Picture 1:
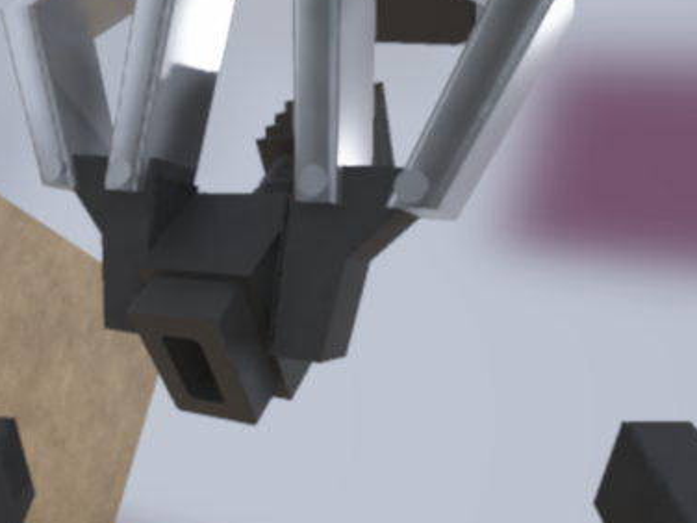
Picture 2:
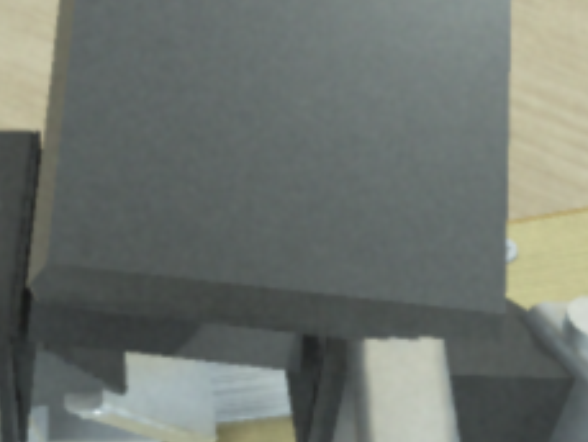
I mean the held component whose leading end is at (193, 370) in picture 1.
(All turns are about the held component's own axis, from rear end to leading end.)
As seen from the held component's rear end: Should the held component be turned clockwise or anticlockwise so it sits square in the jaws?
Anticlockwise

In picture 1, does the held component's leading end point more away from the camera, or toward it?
Toward

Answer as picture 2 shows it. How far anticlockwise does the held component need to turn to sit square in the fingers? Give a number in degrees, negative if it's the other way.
5

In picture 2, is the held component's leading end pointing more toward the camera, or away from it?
Away
